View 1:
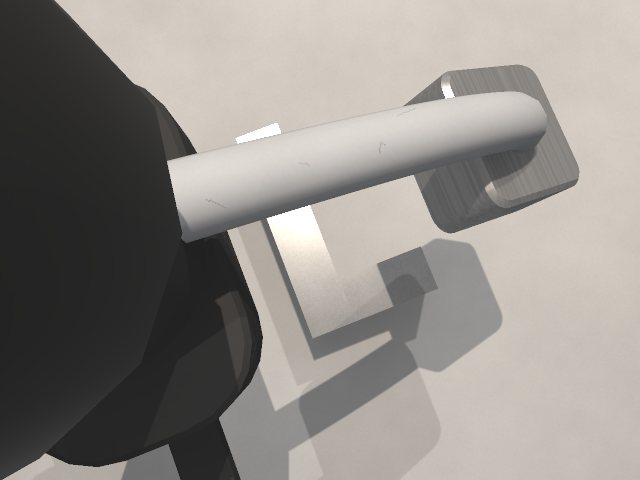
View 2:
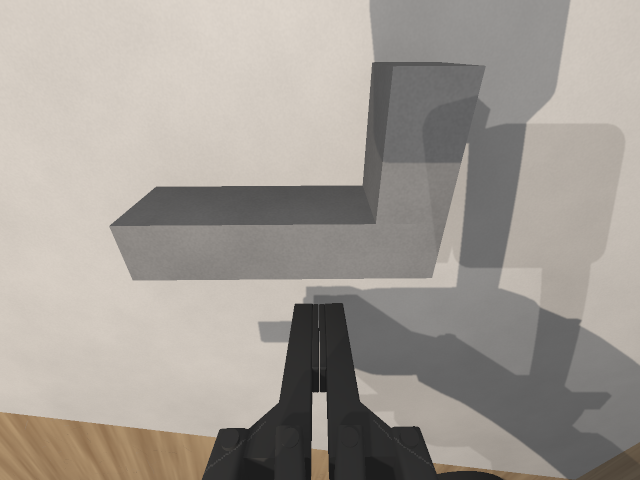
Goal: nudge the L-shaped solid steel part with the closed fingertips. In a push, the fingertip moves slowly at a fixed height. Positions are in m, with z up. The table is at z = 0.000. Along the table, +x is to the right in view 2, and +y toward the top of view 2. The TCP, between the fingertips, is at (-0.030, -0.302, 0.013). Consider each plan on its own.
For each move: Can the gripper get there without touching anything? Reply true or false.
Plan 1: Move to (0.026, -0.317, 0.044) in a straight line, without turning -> true
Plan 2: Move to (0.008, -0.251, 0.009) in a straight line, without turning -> false
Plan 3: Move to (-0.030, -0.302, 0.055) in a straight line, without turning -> true
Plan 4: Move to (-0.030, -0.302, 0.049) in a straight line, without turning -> true
